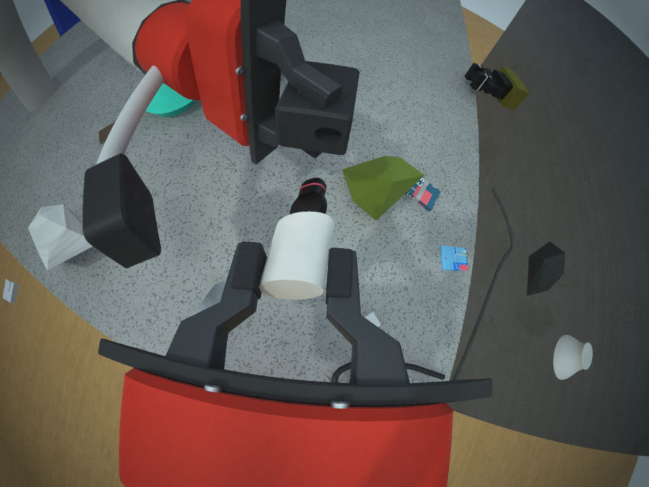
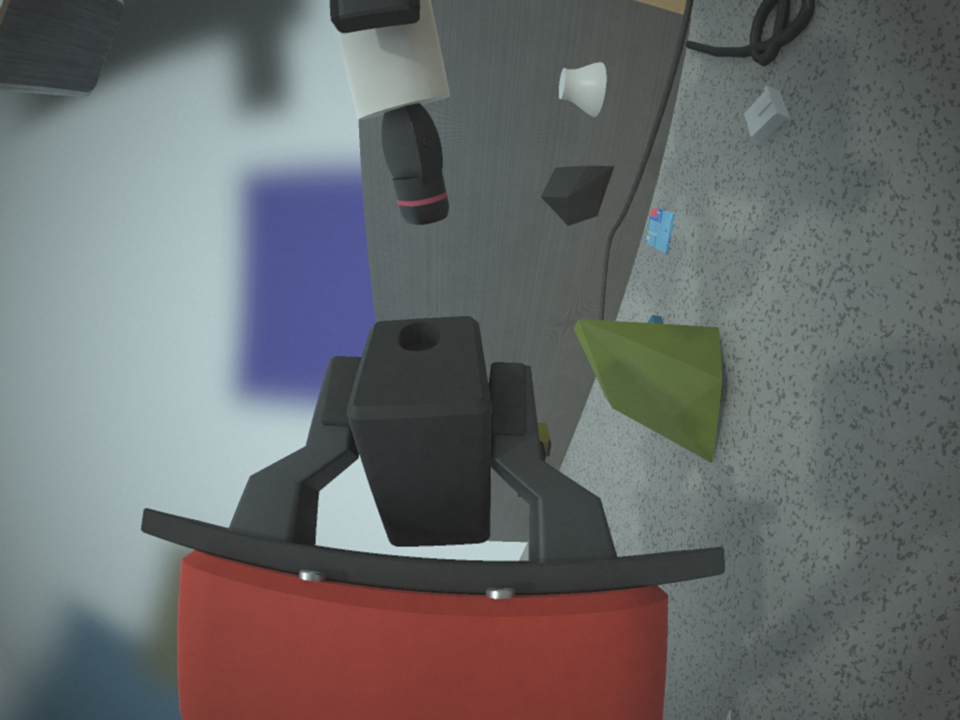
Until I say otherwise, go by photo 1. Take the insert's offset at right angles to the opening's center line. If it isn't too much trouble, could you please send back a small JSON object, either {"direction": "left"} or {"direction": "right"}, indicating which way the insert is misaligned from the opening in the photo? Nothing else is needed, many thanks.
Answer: {"direction": "left"}
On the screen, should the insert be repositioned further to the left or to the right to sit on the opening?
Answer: It should be repositioned further to the right.
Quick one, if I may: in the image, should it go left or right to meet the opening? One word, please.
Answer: right
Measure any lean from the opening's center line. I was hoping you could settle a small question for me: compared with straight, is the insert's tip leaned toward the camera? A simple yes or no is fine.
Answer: No
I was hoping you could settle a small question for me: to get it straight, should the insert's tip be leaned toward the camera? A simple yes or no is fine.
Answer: Yes
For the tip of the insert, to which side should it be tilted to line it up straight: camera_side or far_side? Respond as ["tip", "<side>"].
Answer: ["tip", "camera_side"]
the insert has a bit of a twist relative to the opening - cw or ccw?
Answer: ccw
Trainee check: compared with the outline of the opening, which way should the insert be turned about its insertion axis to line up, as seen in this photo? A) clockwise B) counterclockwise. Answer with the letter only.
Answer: A
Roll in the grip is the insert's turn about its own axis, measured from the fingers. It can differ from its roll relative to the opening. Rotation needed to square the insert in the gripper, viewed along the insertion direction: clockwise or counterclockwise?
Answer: Clockwise
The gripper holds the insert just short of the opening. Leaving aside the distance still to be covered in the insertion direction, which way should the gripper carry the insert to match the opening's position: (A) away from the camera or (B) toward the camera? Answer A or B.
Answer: B
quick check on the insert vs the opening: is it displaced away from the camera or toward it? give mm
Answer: away from the camera, 3.9 mm
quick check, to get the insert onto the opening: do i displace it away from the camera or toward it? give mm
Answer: toward the camera, 3.9 mm
